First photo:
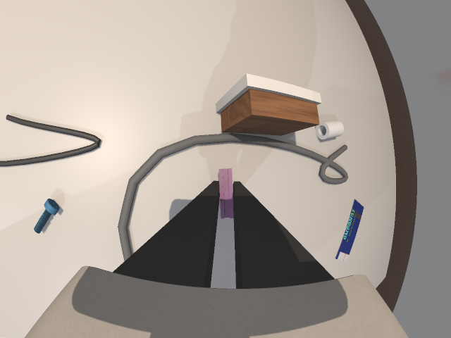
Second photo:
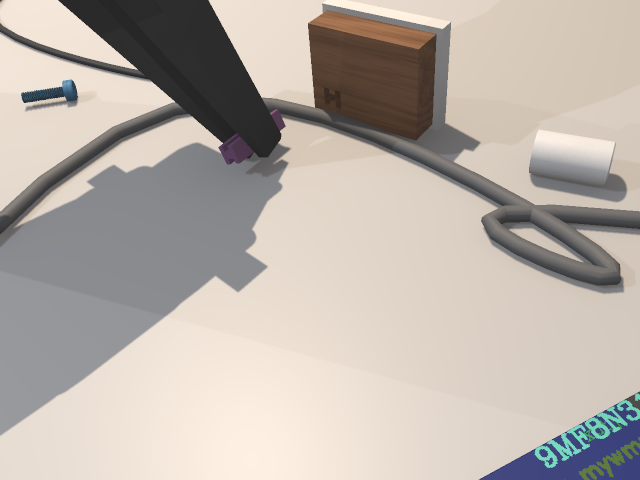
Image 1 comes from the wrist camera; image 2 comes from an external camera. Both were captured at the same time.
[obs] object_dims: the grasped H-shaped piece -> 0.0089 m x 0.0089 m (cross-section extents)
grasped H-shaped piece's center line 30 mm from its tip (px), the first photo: [227, 211]
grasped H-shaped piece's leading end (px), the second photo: [275, 118]
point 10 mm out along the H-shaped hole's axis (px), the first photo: [241, 143]
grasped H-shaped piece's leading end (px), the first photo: [225, 168]

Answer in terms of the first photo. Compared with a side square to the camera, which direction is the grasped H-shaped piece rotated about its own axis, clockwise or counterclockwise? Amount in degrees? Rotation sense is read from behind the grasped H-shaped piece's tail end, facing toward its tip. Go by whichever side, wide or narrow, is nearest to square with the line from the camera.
Can't tell exactly from this view: probably between 28.0° clockwise and 9.0° counterclockwise. I'd look again from closer, or from another side.
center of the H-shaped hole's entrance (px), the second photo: [332, 98]

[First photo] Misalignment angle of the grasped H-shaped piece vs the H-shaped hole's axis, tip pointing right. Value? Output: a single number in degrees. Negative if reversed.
0.0

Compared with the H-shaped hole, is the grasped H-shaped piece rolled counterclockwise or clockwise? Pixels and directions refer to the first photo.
counterclockwise
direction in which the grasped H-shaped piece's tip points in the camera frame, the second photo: [0.57, -0.58, 0.59]
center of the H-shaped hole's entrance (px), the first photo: [240, 130]
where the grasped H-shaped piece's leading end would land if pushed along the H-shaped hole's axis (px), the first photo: [223, 129]
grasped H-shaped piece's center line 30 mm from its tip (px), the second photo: [235, 150]

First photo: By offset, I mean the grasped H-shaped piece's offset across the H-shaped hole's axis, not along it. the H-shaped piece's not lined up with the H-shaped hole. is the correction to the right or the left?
to the right
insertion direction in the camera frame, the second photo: [0.57, -0.58, 0.59]

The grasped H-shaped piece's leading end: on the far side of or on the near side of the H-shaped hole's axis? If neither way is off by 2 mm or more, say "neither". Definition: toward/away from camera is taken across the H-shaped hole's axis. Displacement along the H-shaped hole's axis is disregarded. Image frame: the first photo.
near side

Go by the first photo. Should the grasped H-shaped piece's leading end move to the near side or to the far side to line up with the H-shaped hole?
far side
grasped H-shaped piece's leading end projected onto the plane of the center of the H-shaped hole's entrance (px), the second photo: [309, 91]
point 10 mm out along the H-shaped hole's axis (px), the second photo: [320, 107]
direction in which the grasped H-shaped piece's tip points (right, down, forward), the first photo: [-0.04, -1.00, 0.04]
